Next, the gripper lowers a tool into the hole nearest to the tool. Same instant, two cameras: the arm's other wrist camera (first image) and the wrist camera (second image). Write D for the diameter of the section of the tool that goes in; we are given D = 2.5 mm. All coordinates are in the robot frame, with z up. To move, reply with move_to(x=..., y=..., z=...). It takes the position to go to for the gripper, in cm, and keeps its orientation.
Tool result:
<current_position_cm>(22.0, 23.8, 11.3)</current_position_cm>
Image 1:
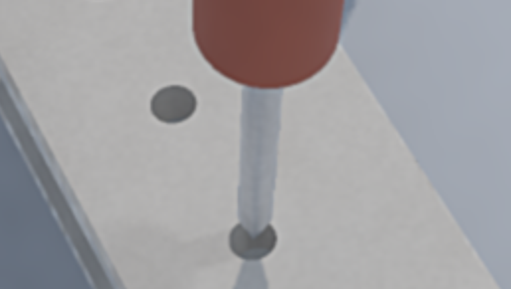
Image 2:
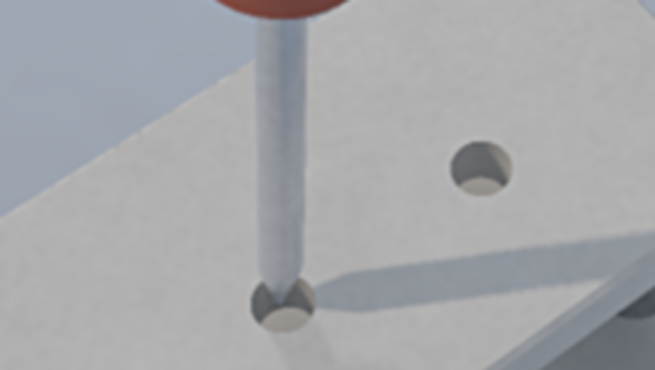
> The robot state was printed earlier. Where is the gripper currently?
(22.0, 23.8, 11.3)
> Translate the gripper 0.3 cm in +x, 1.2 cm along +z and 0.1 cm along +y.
move_to(x=22.3, y=23.9, z=12.5)
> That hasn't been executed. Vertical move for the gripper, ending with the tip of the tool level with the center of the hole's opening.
move_to(x=22.0, y=23.8, z=11.3)
